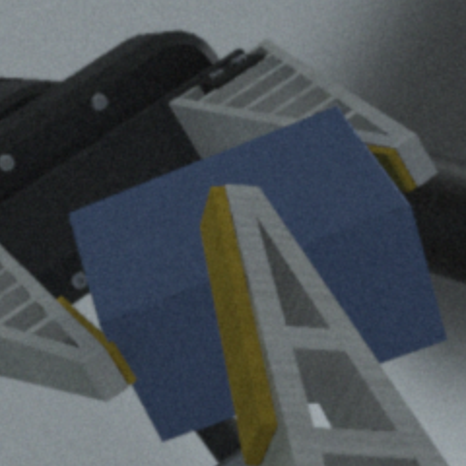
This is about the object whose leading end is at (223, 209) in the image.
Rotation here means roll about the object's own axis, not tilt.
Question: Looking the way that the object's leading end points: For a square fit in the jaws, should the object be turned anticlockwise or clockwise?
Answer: clockwise

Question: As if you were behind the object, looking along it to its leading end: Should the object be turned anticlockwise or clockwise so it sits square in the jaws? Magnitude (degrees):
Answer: clockwise, 18.0 deg

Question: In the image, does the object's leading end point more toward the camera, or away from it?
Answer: toward
